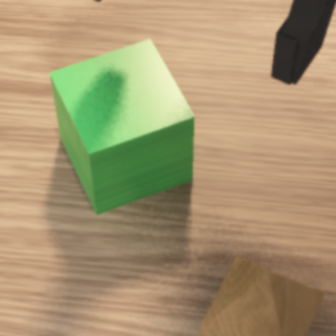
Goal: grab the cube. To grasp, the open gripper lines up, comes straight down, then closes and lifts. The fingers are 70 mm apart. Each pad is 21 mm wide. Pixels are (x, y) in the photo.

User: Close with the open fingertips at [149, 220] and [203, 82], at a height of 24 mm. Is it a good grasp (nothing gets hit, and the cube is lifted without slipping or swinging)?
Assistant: No.
